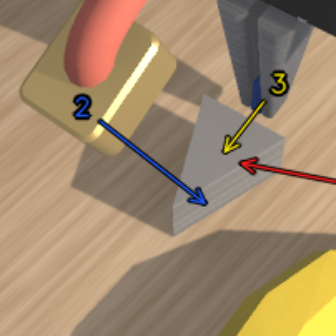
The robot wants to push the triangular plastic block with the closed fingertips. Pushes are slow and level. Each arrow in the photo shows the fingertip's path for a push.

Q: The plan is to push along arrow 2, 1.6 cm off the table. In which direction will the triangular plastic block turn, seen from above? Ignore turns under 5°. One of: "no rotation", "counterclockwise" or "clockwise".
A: counterclockwise
